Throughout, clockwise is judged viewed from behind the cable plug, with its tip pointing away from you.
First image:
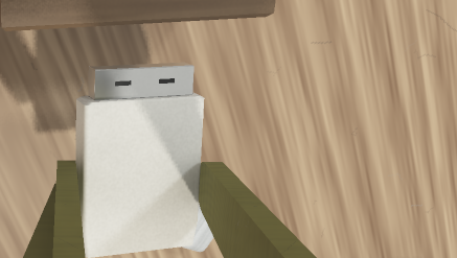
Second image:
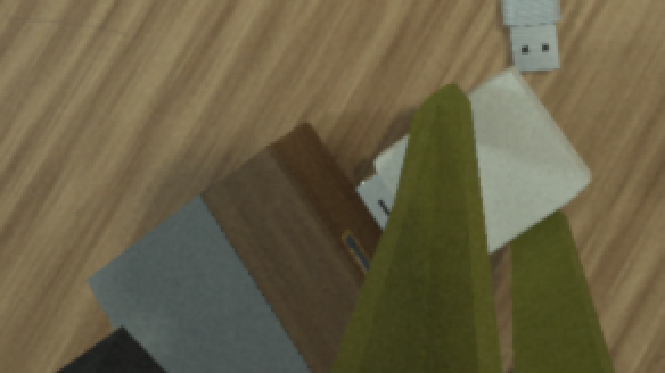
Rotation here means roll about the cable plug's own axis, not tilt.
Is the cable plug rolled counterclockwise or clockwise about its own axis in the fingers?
clockwise
